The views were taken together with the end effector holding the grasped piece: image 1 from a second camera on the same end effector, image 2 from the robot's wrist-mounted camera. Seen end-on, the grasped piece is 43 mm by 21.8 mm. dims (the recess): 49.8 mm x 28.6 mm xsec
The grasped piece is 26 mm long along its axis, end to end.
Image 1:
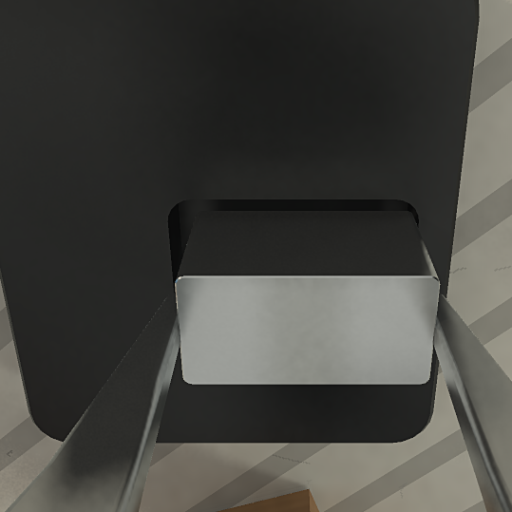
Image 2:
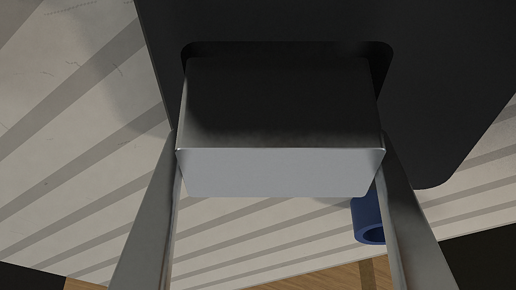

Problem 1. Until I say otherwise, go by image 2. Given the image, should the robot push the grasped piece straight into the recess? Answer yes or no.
Yes. It's lined up and straight, so slide it straight in.
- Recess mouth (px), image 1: [293, 263]
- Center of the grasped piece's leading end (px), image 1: [304, 258]
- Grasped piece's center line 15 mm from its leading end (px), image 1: [305, 298]
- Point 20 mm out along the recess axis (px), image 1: [293, 319]
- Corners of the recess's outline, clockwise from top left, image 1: [165, 199], [420, 199], [409, 322], [176, 322]
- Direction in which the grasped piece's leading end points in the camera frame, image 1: [0.00, -0.42, 0.91]
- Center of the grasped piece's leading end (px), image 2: [275, 87]
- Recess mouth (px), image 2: [284, 84]
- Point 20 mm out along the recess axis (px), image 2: [287, 150]
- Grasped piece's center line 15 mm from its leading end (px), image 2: [277, 136]
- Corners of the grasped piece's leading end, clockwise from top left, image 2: [185, 56], [369, 56], [352, 114], [196, 114]
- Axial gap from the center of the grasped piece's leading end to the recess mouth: 0.2 mm
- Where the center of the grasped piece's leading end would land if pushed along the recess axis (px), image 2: [275, 87]
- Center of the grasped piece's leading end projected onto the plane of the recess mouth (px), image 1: [304, 258]
